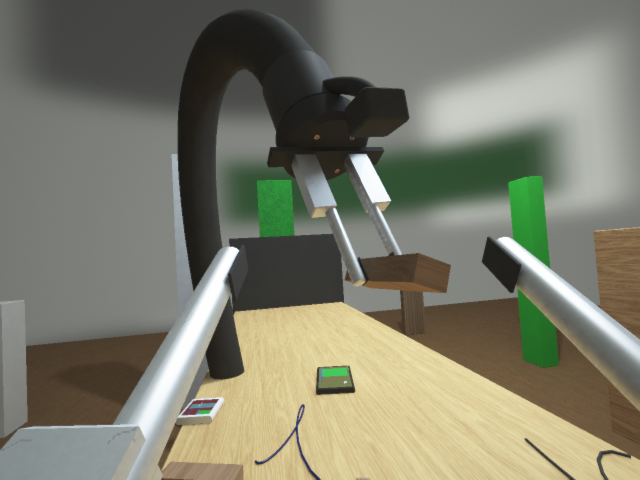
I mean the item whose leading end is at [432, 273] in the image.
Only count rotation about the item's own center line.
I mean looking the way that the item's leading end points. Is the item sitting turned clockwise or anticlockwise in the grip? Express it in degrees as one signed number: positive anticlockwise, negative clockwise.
25

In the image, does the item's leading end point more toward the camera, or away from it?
Toward
